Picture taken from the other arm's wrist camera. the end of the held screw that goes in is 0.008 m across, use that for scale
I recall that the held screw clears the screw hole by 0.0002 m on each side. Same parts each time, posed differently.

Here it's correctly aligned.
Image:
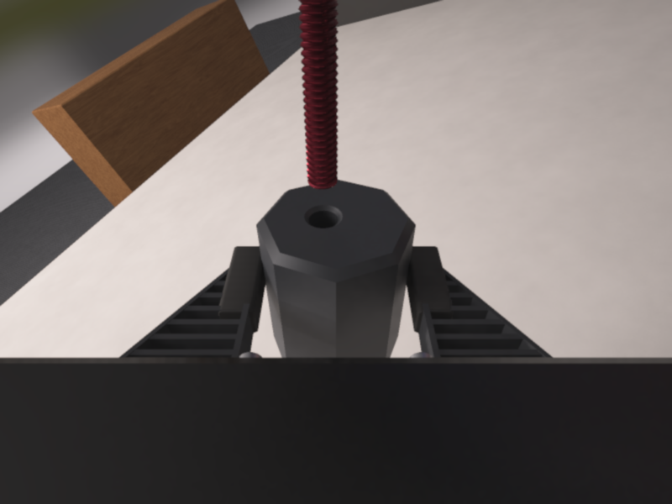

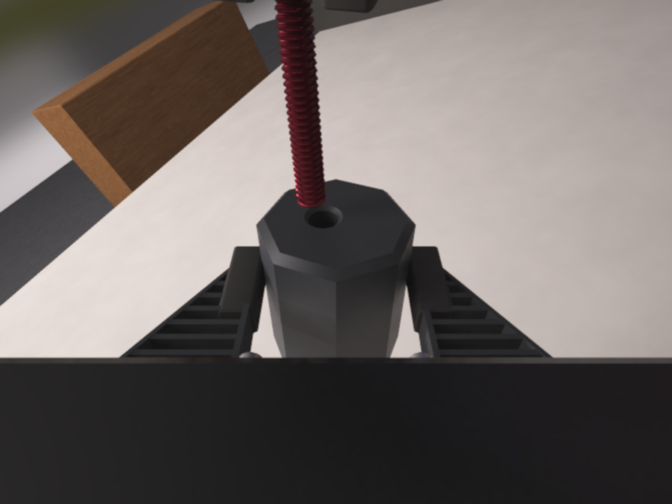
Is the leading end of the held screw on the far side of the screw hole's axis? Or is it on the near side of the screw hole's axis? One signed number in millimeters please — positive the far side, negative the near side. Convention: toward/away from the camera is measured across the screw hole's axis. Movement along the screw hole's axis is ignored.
1.5

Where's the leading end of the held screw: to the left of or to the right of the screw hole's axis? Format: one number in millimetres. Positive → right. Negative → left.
-3.1

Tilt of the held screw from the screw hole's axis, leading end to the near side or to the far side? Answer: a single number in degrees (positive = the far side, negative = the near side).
-1
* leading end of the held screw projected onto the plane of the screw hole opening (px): [312, 213]

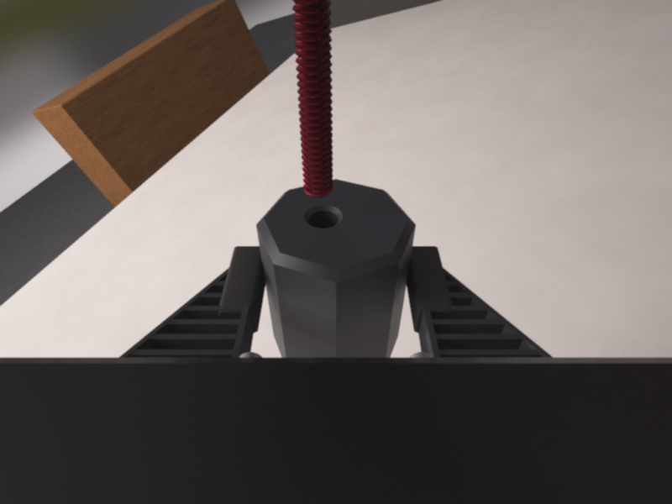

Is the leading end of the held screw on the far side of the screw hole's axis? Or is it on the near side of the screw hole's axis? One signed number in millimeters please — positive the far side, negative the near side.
1.7

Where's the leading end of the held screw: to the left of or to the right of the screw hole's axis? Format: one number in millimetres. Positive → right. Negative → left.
-1.1

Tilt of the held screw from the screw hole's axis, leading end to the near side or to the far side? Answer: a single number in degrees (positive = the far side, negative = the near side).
0
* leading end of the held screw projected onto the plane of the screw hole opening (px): [319, 212]

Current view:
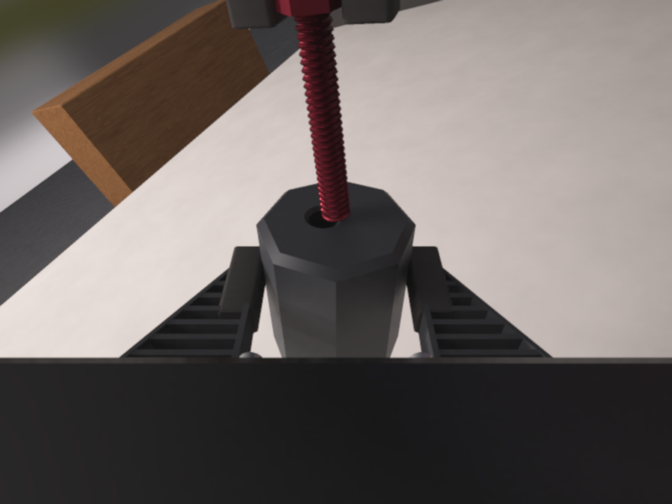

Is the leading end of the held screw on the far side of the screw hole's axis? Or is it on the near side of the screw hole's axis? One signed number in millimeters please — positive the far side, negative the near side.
-1.0

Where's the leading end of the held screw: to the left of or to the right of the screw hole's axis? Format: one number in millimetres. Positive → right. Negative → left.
3.5

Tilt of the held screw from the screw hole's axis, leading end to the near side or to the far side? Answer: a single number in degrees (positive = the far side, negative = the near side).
-2
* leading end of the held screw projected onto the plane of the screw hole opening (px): [336, 218]

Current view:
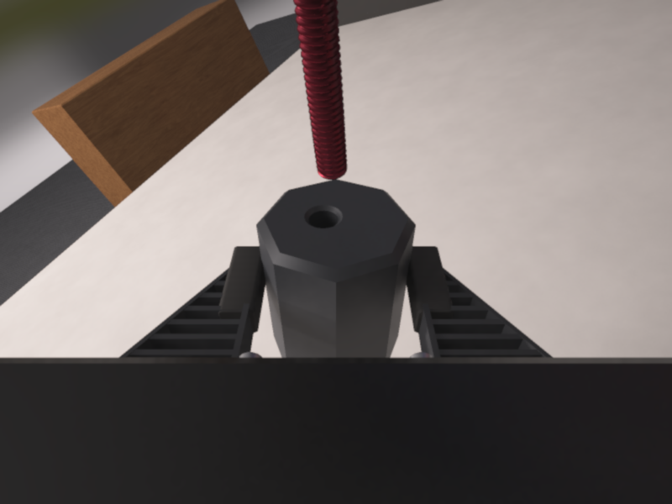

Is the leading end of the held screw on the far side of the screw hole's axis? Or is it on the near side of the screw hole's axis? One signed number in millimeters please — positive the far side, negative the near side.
1.1

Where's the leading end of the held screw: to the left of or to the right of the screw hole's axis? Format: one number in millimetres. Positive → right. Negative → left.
2.5

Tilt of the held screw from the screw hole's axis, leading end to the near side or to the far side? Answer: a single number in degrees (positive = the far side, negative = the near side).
13
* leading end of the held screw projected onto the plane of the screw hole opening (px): [332, 213]

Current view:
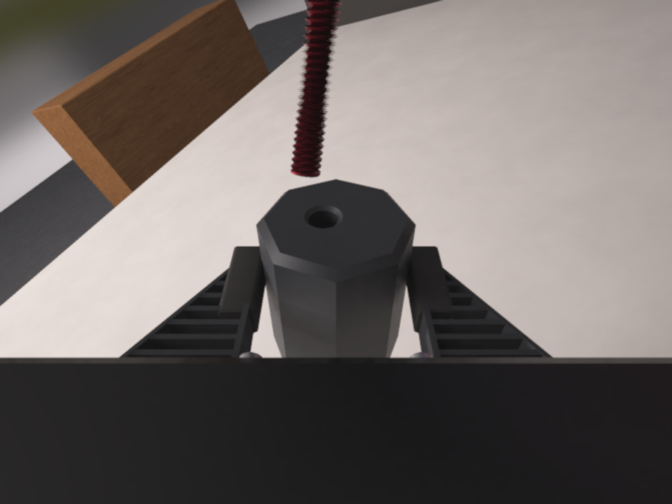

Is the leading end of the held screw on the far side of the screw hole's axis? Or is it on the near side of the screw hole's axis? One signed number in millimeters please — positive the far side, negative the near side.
1.2

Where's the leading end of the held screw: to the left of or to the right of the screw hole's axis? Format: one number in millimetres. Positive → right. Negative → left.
-4.4

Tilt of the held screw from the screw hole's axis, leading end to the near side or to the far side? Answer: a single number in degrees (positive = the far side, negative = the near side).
-19
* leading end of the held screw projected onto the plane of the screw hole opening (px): [307, 214]
